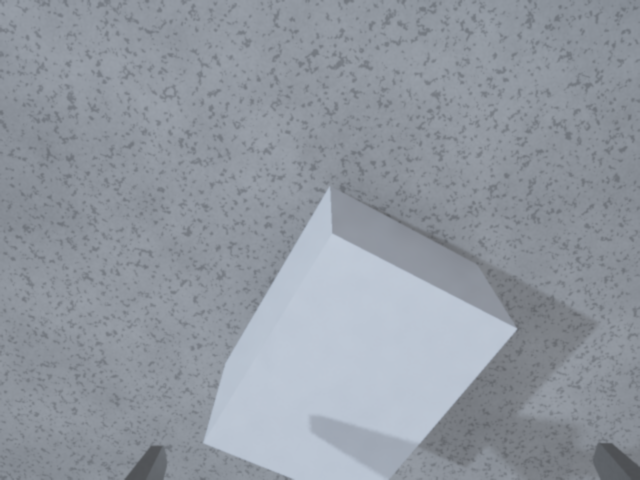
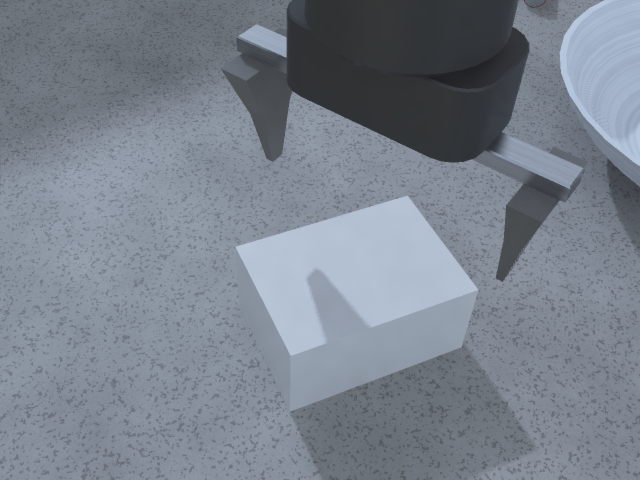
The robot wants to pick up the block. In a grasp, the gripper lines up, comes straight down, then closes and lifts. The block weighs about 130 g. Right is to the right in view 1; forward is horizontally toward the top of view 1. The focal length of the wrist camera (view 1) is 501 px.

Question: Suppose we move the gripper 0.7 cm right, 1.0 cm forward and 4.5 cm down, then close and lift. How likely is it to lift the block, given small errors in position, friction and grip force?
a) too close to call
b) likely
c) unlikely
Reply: b

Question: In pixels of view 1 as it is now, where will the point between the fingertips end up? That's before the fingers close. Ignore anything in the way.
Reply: [390, 301]

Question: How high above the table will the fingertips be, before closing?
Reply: 1.8 cm

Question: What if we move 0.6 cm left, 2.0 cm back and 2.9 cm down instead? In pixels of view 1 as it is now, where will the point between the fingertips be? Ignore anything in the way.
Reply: [343, 423]

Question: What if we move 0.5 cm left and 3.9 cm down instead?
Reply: [347, 343]
